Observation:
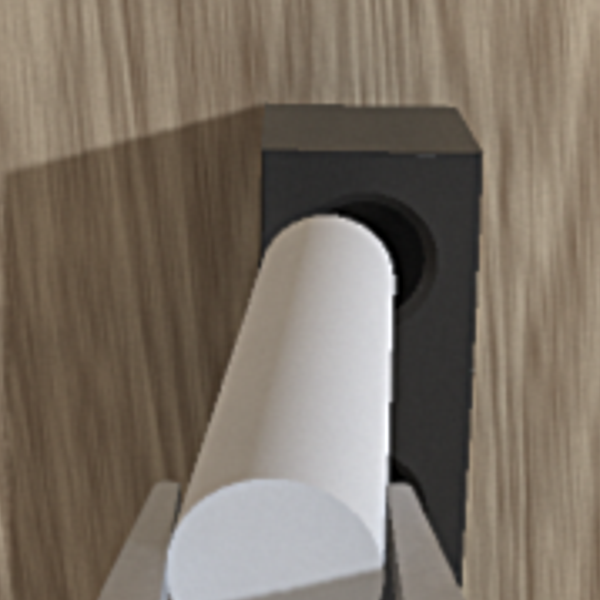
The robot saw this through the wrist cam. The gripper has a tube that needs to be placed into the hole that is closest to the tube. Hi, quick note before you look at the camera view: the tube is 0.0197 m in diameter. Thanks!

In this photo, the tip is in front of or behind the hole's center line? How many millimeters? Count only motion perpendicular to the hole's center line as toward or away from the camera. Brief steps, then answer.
Tip at (327, 277), hole at (364, 263)
Gap along the axis ≈ 30.6 mm
Pushed straight in, it lands at (322, 227)
Its miss has a component of 41.0 px toward the viewer
Scale that way ≈ 5.72 px/mm
Offset = 41.0 / 5.72 = 7.2 mm
Answer: in front, 7.2 mm
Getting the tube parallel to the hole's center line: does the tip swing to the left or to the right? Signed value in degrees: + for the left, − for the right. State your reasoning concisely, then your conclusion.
Tip at (327, 277)
50 mm back along its center line: (306, 393)
If it were straight, that would be at (336, 392)
The difference has a component of 29.9 px to the left
At about 8.44 px/mm, that's 29.9 / 8.44 = 3.5 mm
Its rear end leans asin(3.5 / 50) = 4° that way, so its tip points to the right
Answer: 4
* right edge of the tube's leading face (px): (386, 271)
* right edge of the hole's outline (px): (425, 255)
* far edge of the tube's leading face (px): (334, 333)
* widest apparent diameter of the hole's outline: 124 px
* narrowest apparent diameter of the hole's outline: 117 px
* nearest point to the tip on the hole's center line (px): (373, 317)
